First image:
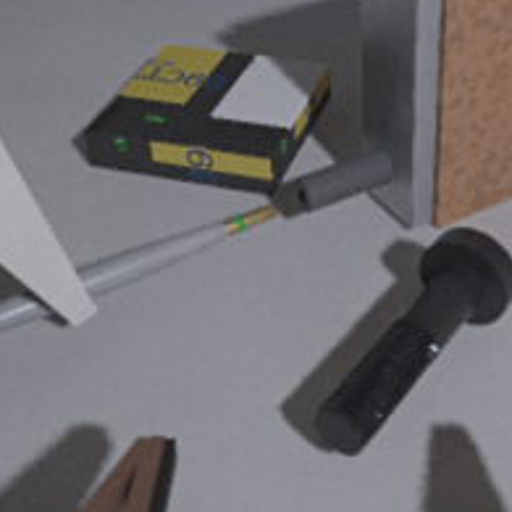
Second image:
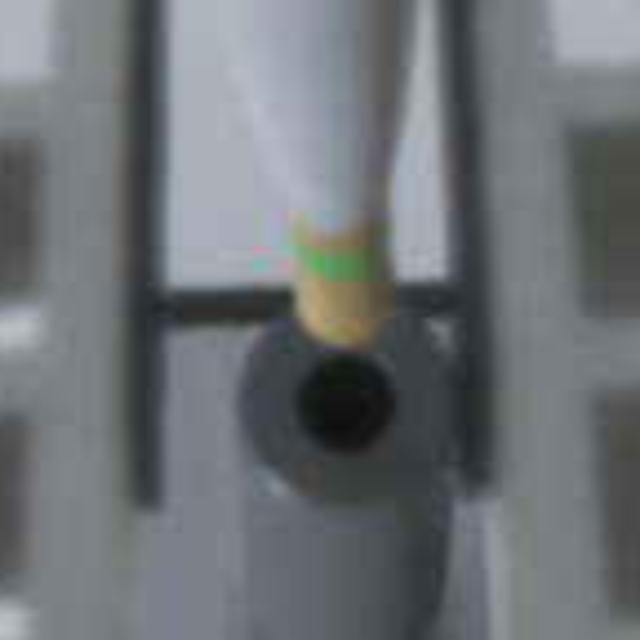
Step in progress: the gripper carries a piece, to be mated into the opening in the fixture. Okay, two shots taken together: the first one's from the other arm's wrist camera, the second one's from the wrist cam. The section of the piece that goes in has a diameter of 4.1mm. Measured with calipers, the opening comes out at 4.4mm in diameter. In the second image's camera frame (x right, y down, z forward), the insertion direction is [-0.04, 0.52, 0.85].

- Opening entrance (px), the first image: (301, 196)
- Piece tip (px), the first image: (274, 209)
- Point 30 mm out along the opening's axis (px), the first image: (196, 234)
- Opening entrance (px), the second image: (347, 401)
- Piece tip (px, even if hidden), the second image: (348, 309)
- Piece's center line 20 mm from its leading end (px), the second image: (332, 130)
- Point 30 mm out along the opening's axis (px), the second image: (348, 141)
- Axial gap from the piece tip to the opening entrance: 8 mm
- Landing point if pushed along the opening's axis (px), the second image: (347, 372)
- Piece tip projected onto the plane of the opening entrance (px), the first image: (301, 199)
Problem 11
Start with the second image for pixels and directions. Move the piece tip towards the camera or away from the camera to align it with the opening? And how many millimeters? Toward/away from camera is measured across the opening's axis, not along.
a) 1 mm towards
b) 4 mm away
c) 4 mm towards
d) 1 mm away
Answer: a
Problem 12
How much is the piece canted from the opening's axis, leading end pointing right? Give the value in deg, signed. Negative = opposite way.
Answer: 1.7
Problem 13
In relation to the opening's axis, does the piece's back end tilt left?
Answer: Yes
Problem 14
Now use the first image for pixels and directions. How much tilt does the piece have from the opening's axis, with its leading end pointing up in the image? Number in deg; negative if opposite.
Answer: 1.0
